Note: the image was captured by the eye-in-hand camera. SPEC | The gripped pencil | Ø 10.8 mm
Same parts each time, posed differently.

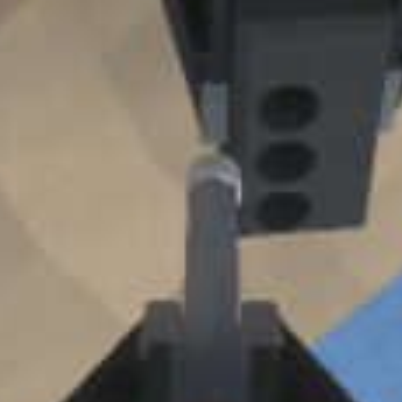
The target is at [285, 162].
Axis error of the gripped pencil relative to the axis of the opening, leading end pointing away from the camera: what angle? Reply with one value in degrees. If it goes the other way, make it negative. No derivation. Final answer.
19.3
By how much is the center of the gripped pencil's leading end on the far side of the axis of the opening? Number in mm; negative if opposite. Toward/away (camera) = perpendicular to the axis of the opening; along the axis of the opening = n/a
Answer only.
-3.2
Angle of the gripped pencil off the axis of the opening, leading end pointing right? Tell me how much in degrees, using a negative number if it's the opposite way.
3.8
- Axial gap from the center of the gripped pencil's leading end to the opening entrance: 2.6 mm

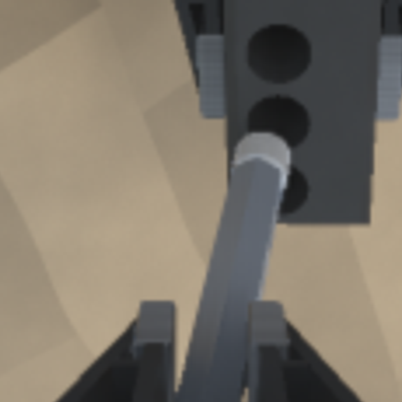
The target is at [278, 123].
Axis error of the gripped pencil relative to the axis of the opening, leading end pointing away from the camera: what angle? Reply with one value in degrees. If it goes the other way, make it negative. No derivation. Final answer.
-3.6
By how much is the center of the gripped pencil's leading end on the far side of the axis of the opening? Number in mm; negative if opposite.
5.4
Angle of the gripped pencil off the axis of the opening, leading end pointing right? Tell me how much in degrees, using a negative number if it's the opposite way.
6.1
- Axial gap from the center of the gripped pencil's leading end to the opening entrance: 2.2 mm

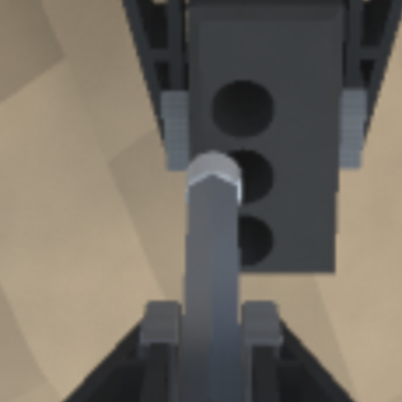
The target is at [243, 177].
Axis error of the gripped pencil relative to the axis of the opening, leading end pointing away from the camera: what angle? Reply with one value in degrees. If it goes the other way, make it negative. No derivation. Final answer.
0.0
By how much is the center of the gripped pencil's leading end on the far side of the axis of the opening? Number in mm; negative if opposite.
-0.9
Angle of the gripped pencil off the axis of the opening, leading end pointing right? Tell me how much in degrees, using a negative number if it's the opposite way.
0.0
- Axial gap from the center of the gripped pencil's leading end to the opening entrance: 0.2 mm

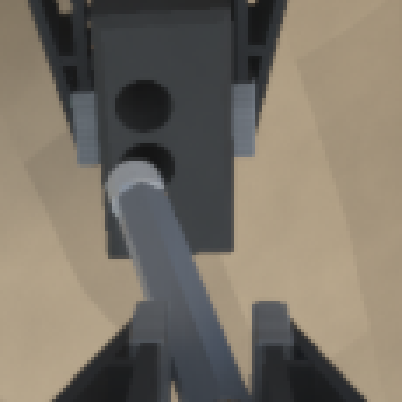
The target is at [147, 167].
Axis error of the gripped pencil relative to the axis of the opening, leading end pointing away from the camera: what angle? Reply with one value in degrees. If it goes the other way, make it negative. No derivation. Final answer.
0.5
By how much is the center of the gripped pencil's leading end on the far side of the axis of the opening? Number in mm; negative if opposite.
-10.4
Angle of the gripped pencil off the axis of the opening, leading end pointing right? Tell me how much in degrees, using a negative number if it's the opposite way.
-8.8
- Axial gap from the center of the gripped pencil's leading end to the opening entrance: 26.1 mm

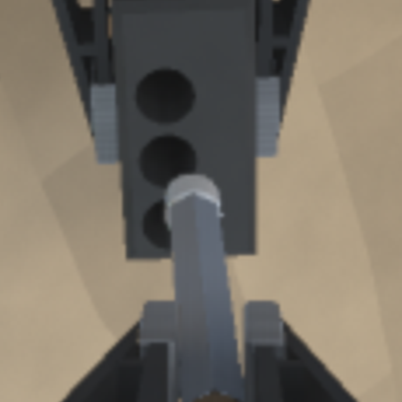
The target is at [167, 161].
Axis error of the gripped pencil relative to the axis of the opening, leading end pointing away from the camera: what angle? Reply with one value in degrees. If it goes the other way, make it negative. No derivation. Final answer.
0.0
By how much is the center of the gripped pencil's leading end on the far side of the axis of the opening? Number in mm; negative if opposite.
0.4
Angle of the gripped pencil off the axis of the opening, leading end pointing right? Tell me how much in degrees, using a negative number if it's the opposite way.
0.0
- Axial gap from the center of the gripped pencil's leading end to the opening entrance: 18.1 mm

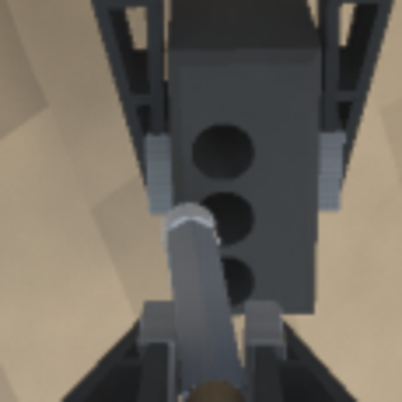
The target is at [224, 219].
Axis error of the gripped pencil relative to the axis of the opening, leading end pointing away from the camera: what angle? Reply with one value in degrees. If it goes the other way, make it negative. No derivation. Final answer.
8.3
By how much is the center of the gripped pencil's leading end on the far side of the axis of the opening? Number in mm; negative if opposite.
1.1
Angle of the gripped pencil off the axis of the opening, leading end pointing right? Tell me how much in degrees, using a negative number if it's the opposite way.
-3.3
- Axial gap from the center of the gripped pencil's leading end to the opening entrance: 0.8 mm

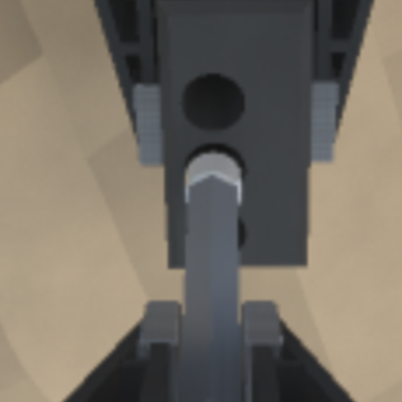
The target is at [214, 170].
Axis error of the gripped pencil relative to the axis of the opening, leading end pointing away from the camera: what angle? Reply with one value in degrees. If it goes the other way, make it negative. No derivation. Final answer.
0.0
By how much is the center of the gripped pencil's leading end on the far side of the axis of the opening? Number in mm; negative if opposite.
0.0
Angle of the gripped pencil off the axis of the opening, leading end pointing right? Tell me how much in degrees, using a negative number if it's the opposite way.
0.0
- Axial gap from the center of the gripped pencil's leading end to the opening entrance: 1.7 mm

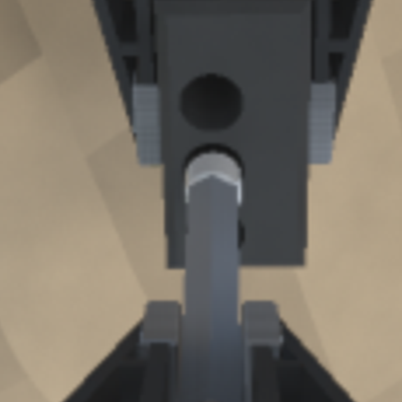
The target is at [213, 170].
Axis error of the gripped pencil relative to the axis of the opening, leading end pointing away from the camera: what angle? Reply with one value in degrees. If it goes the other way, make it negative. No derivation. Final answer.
0.0
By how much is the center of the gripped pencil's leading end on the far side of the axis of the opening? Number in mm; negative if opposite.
0.0
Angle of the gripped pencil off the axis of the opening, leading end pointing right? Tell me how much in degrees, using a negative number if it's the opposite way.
0.0
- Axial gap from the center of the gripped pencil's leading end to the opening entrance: 1.6 mm
